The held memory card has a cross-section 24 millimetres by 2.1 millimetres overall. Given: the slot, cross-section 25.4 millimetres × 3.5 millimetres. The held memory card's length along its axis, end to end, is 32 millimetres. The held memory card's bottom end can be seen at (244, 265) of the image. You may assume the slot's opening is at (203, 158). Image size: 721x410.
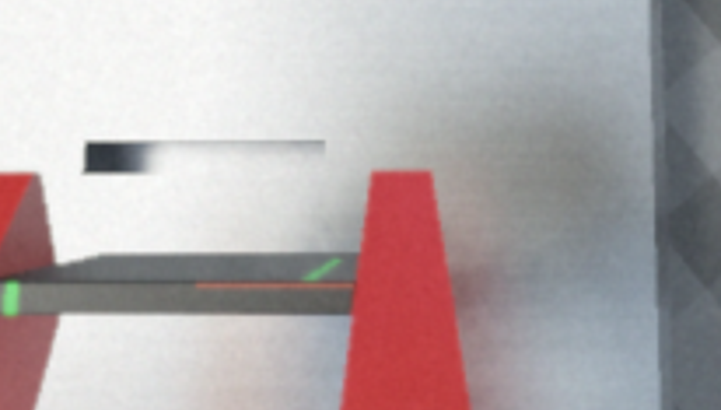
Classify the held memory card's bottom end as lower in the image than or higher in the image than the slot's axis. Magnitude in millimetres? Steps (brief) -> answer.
Leading end at (244, 265), slot at (203, 158)
Gap along the axis ≈ 29.2 mm
Pushed straight in, it lands at (289, 245)
Its miss has a component of 87.5 px down in the image
Scale that way ≈ 10.09 px/mm
Offset = 87.5 / 10.09 = 8.7 mm
Answer: Lower, 8.7 mm
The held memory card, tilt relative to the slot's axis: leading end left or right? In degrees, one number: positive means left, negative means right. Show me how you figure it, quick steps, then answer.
Leading end at (244, 265)
30 mm back along its center line: (173, 295)
If it were straight, that would be at (171, 297)
The difference has a component of 1.8 px right
At about 15.36 px/mm, that's 1.8 / 15.36 = 0.1 mm
Its back end leans asin(0.1 / 30) = 0° that way
Answer: 0
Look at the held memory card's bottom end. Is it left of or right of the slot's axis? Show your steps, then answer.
Leading end at (244, 265), slot at (203, 158)
Gap along the axis ≈ 29.2 mm
Pushed straight in, it lands at (289, 245)
Its miss has a component of 90.0 px right
Scale that way ≈ 9.61 px/mm
Offset = 90.0 / 9.61 = 9.4 mm
Answer: Right
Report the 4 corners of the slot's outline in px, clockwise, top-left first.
(83, 140), (325, 140), (324, 175), (80, 175)
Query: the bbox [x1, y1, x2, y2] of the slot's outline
[80, 140, 325, 175]
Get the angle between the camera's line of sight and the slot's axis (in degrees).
10°
